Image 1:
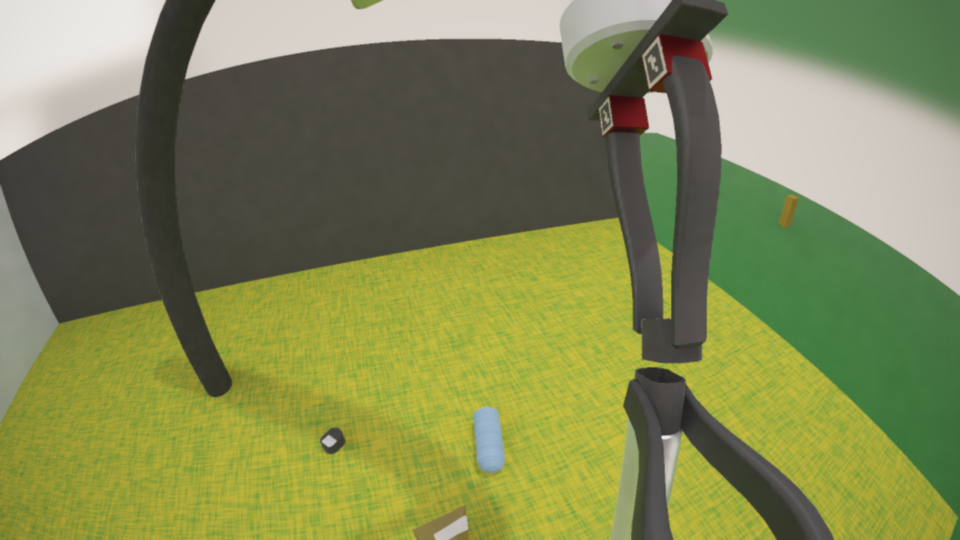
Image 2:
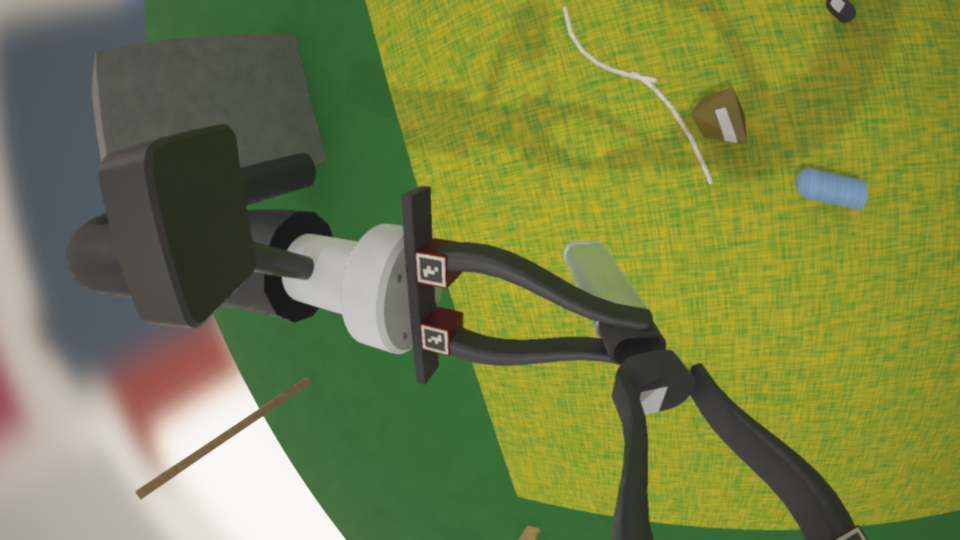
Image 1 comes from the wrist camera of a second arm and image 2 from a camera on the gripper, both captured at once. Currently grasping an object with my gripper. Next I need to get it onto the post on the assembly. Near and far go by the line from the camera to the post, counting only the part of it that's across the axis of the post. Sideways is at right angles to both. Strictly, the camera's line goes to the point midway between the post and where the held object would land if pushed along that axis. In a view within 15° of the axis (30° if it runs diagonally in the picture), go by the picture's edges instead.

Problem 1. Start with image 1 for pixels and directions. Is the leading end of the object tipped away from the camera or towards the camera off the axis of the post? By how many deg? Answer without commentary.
7° towards
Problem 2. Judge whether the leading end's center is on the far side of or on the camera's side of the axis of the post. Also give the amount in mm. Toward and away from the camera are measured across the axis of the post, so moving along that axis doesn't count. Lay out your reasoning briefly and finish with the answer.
Image 1: leading end at (670, 359), post at (659, 375)
Image 2: leading end at (646, 369), post at (638, 350)
Let g be the gap along the axis, d the offset away from image 1's camera, and s the offset to the right in image 1
s ≈ 4.2 mm
In image 1 it looks 6.7 mm out along the axis: 0.97 g + 0.26 d = 6.7
In image 2 it looks 9.2 mm out along the axis: 0.69 g + 0.65 d + 0.33 s = 9.2
Solving: g = 5.2 mm, d = 6.6 mm
=> 6.6 mm to the far side
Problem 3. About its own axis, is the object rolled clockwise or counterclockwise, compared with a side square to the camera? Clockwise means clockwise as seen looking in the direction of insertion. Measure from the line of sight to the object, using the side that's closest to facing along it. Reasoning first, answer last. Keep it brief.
Across its leading end, its midline runs from (649, 361) to (690, 357)
Square to the camera, that would run from (647, 360) to (694, 358)
So it's rolled about 29° counterclockwise
=> Counterclockwise
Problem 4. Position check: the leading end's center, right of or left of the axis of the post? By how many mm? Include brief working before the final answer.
Leading end at (670, 359), post at (659, 375)
Gap along the axis ≈ 5.2 mm
Pushed straight on, it lands at (669, 371)
Its miss has a component of 9.8 px right
Scale that way ≈ 2.33 px/mm
Offset = 9.8 / 2.33 = 4.2 mm
=> 4.2 mm right
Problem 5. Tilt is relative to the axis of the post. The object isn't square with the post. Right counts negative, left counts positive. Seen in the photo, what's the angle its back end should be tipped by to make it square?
-4°
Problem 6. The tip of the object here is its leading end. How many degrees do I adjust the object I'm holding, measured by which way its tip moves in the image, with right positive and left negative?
-4°
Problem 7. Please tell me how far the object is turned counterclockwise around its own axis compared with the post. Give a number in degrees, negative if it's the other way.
1
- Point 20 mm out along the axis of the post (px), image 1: (662, 326)
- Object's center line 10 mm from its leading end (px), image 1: (670, 335)
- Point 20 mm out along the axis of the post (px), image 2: (653, 379)
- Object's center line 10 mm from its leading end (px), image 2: (656, 383)
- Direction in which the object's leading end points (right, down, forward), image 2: [-0.12, -0.44, 0.89]
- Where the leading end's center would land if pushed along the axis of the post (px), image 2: (642, 362)
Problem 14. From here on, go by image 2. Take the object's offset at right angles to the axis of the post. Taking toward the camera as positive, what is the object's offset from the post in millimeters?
-7.7 mm
